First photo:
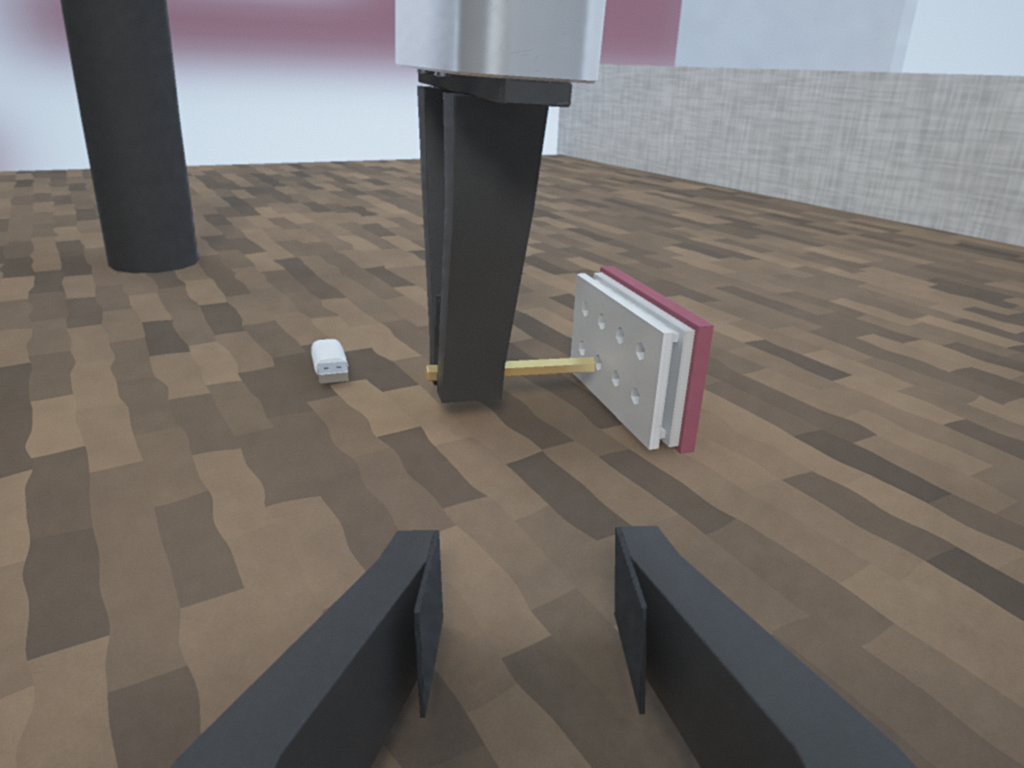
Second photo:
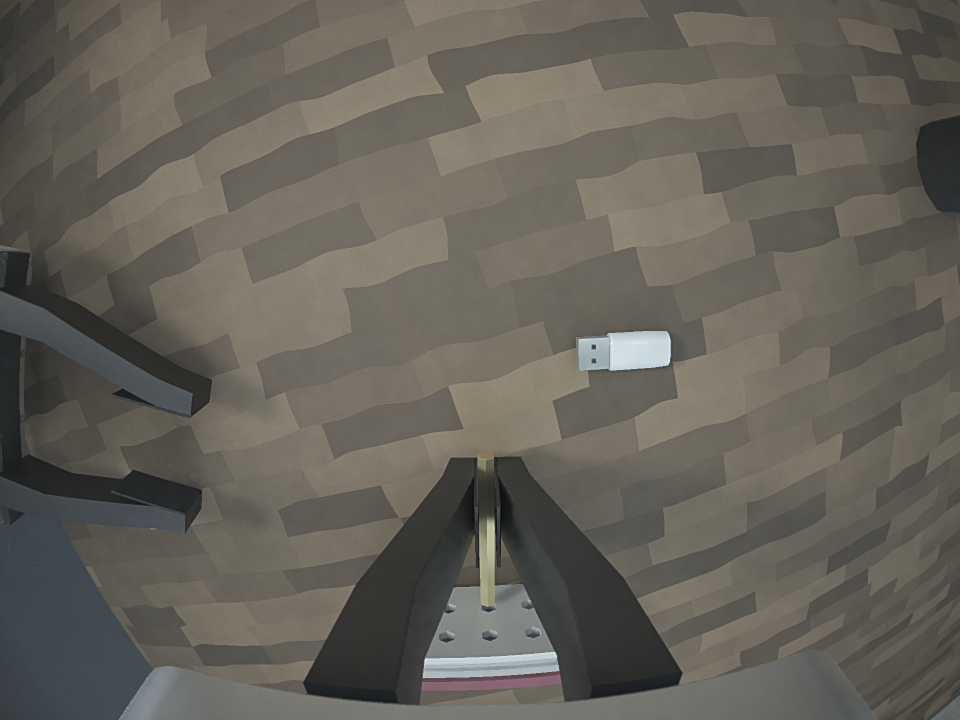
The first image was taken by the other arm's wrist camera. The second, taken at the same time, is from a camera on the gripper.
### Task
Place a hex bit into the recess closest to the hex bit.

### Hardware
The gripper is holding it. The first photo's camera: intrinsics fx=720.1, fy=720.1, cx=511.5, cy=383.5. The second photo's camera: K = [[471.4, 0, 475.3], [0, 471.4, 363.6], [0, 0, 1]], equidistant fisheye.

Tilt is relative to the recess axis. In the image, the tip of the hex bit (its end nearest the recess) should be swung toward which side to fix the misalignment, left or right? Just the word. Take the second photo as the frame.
right
